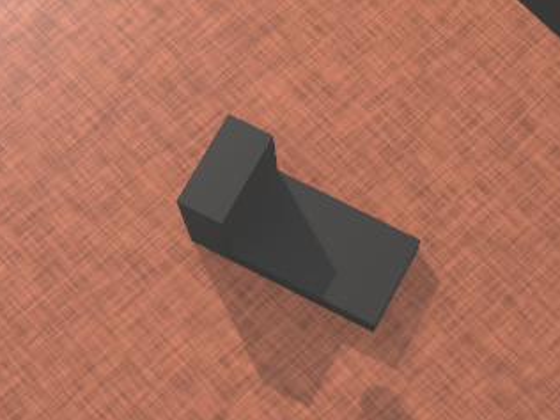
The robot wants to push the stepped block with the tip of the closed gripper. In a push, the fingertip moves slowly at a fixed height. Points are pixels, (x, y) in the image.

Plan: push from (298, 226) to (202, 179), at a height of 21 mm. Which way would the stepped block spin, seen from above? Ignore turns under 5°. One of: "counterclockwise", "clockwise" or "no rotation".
no rotation
